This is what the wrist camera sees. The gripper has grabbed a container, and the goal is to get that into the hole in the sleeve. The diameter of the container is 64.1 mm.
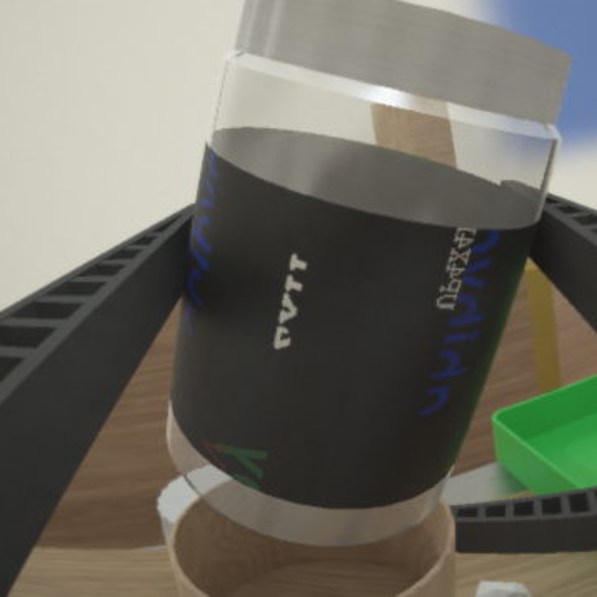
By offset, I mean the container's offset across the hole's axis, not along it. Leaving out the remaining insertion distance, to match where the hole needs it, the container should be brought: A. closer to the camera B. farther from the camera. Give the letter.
A

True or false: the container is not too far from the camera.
False

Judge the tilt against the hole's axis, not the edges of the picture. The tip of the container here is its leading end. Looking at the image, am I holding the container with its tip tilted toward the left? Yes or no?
Yes

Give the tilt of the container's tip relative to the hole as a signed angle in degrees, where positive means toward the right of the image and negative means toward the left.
-15°

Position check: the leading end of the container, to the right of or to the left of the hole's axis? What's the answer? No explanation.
Right

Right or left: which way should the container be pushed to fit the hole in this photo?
It should be pushed to the left.

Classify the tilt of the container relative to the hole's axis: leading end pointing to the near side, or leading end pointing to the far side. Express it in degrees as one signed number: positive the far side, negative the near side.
12
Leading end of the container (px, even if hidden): (307, 448)
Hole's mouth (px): (310, 526)
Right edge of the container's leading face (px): (430, 456)
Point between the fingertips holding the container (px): (355, 216)
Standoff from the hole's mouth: 20.8 mm
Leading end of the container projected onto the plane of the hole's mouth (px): (316, 519)
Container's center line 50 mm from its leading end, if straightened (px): (285, 236)
